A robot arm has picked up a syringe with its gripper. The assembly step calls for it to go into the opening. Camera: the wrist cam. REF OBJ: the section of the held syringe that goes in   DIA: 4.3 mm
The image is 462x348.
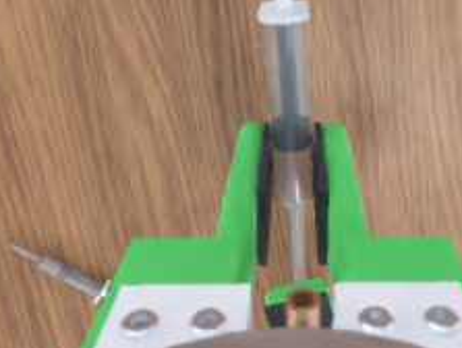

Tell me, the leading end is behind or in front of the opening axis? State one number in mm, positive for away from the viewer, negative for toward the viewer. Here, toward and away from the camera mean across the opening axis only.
8
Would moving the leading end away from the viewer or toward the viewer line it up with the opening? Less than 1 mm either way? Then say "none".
Toward
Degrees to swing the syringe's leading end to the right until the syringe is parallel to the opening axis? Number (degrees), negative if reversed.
-1
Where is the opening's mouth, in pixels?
x=302, y=299
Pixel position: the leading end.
x=299, y=277
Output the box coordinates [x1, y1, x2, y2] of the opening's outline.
[291, 291, 313, 307]
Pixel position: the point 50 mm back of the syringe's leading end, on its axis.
x=289, y=95
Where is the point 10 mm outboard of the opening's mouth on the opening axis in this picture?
x=301, y=264
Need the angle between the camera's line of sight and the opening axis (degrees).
51°
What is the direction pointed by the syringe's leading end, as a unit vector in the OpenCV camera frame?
[0.04, 0.96, 0.28]
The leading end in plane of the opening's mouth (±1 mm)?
Yes
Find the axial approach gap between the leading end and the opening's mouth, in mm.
0 mm
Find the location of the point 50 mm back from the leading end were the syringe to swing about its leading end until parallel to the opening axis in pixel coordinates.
x=293, y=95
